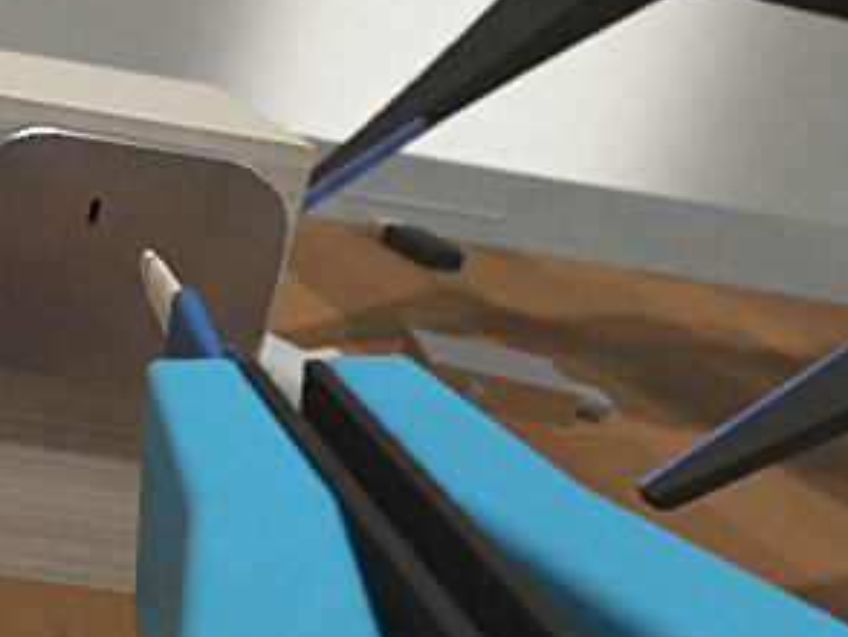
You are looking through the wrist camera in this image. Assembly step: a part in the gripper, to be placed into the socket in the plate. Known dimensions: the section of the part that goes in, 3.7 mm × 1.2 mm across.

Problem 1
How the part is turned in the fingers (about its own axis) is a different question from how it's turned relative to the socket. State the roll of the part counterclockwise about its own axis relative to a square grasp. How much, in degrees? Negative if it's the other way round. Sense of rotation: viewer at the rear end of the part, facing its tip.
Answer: -3.2
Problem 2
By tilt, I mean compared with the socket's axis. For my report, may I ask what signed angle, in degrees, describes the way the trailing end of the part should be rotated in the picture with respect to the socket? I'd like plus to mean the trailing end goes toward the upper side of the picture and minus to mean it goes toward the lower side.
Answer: +4.0°
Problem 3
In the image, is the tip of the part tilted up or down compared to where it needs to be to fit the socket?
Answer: up
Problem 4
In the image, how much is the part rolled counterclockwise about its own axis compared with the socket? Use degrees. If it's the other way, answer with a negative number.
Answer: 7.3
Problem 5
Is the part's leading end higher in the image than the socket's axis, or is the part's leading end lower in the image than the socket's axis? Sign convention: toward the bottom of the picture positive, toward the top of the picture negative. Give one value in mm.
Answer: -2.9
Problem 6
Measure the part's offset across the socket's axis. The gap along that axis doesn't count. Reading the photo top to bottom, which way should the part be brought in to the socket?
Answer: Toward the bottom
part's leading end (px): (144, 260)
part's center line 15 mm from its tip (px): (177, 318)
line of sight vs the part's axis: 26.1°
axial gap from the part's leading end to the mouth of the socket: 28.7 mm
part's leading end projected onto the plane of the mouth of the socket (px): (94, 191)
